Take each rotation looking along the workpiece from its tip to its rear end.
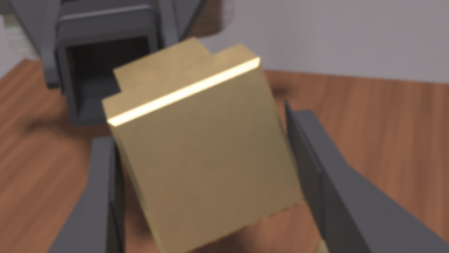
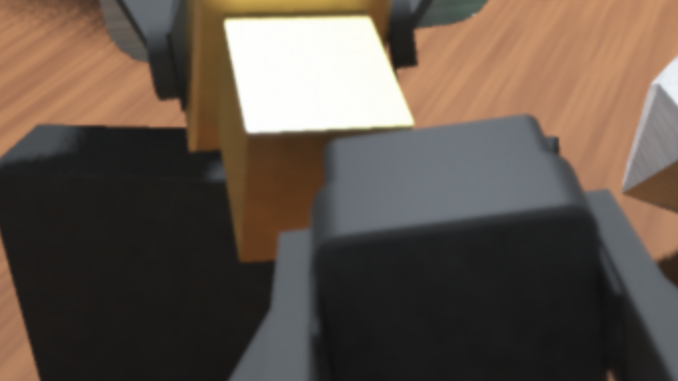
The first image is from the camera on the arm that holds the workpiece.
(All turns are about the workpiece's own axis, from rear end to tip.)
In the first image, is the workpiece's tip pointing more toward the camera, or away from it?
away
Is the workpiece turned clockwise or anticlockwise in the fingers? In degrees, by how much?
clockwise, 12°
